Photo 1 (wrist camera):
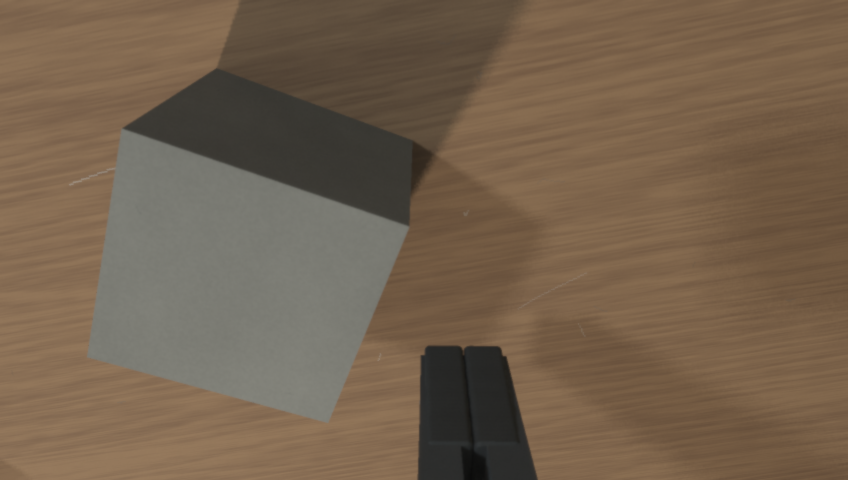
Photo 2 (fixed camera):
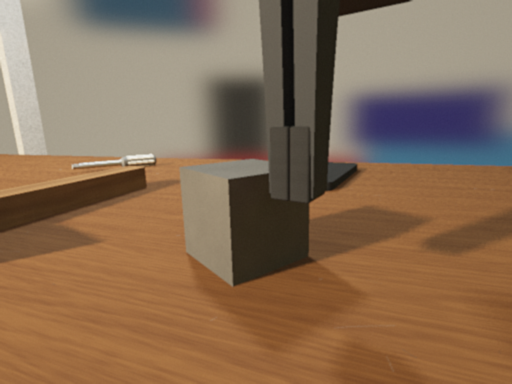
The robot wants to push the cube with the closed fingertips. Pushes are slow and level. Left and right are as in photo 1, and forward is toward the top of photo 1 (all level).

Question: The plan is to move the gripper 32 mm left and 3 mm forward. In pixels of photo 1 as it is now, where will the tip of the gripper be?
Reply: (308, 365)

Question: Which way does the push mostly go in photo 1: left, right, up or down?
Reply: left

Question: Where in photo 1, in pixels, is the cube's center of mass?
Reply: (269, 235)

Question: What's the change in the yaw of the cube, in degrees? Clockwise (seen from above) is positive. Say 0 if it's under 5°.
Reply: 21

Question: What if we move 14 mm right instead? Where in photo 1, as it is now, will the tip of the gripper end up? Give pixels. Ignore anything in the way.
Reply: (529, 375)
